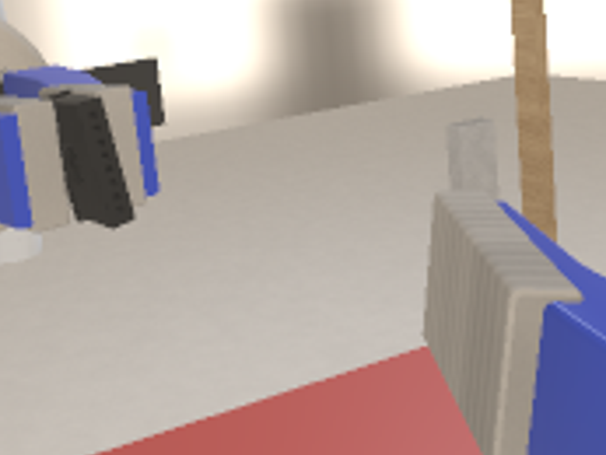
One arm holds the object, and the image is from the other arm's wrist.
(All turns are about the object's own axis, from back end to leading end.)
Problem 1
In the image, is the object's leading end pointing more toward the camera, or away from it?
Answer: Toward

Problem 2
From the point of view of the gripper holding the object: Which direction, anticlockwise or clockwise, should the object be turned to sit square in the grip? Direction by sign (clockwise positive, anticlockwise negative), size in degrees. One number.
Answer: -8

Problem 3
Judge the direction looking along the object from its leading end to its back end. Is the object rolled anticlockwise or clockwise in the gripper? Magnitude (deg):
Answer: Anticlockwise, 8°
